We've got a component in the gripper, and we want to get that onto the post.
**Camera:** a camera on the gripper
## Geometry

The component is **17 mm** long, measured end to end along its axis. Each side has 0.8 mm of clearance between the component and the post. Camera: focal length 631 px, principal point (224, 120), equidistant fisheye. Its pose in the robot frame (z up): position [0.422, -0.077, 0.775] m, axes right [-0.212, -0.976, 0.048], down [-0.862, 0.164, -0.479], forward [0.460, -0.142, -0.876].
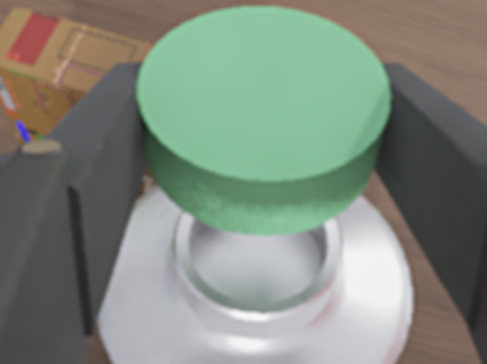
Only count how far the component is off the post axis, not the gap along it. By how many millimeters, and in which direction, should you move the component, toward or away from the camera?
2.1 mm toward the camera
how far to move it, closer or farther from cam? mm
closer, 2.1 mm
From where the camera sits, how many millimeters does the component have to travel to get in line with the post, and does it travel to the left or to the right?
1.2 mm, to the right
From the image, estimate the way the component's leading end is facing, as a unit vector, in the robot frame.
[-0.27, 0.01, -0.96]
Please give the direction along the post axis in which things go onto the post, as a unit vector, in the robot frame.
[-0.22, 0.00, -0.98]
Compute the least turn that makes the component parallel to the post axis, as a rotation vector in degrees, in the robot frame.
[-1, -3, 0]
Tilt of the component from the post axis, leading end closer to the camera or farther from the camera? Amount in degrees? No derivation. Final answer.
2.8° closer
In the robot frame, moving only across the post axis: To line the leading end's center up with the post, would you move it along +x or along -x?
-x
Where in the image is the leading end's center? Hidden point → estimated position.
(261, 140)
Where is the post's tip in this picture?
(258, 239)
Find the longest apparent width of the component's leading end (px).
229
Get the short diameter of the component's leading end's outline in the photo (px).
171
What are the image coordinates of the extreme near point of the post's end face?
(252, 314)
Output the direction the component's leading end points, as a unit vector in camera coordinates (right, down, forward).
[0.00, 0.69, 0.72]
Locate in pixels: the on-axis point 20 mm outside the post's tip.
(262, 194)
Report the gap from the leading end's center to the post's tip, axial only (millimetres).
36.9
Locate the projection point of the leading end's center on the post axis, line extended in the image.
(266, 148)
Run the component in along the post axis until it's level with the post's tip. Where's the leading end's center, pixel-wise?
(254, 231)
